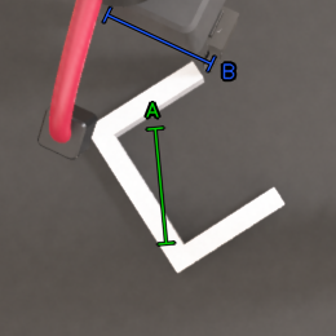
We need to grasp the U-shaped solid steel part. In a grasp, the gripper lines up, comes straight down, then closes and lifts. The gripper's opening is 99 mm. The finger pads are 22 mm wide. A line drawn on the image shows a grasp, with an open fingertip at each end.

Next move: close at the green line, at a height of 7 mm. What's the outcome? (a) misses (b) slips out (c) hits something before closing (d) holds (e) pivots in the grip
c
